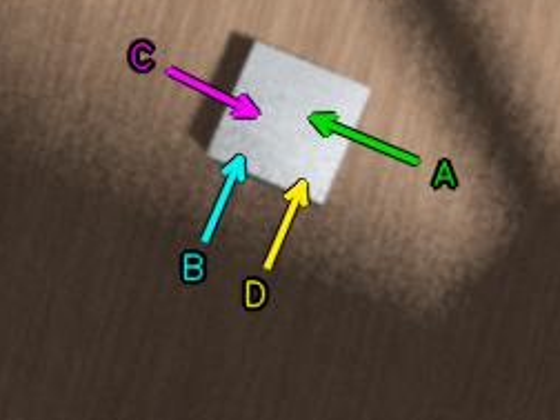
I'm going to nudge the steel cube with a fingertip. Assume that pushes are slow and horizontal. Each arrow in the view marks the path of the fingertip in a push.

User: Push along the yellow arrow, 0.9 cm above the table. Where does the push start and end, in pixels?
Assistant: From [267, 266] to [302, 183]

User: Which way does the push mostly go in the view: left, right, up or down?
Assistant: up

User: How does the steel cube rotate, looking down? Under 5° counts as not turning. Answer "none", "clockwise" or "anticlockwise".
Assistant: anticlockwise
